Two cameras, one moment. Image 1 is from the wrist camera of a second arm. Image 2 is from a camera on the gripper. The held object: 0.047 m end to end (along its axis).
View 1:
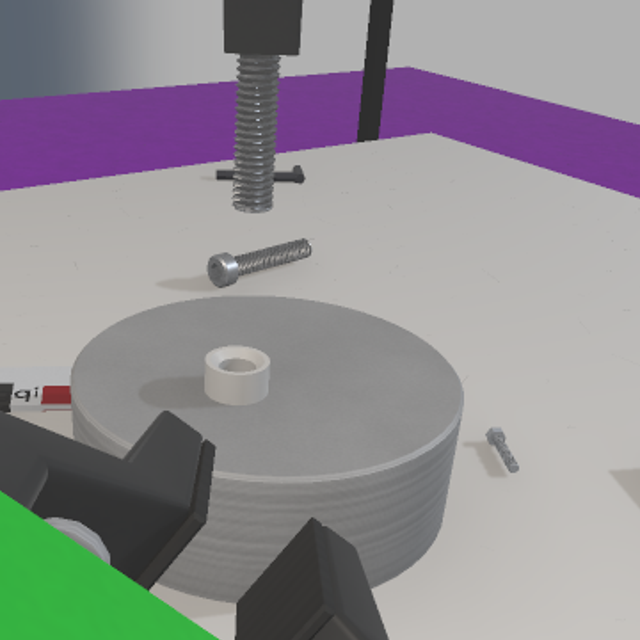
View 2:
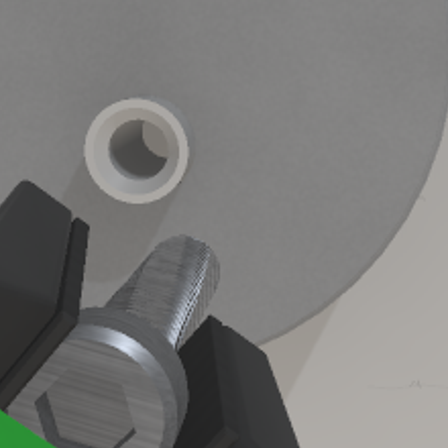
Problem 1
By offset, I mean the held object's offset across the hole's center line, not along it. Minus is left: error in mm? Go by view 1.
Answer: 1.7 mm
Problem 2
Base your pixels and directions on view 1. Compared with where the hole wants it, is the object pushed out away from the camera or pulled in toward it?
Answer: Pulled in
